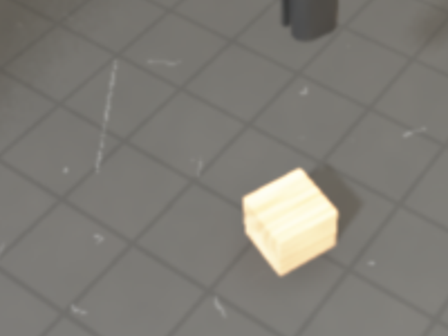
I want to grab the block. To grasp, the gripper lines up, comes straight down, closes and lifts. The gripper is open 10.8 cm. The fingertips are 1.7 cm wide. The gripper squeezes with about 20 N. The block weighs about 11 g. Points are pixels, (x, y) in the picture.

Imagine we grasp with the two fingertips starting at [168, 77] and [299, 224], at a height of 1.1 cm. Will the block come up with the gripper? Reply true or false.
false
